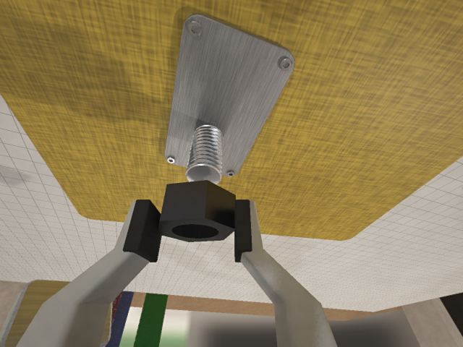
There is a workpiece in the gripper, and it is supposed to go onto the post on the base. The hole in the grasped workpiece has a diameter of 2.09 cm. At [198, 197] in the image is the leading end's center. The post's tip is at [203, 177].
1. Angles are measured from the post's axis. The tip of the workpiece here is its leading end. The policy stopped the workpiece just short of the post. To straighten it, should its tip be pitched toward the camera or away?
Its tip should be pitched away from the camera.
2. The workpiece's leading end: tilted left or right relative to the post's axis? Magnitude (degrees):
Left, 2°
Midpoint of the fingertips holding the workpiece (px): [196, 209]
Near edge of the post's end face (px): [205, 165]
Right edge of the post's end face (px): [220, 179]
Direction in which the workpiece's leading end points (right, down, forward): [0.00, -0.84, 0.54]
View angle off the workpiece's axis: 64°
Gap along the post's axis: 1.43 cm
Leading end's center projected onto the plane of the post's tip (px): [201, 176]
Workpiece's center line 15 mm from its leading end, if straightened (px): [195, 225]
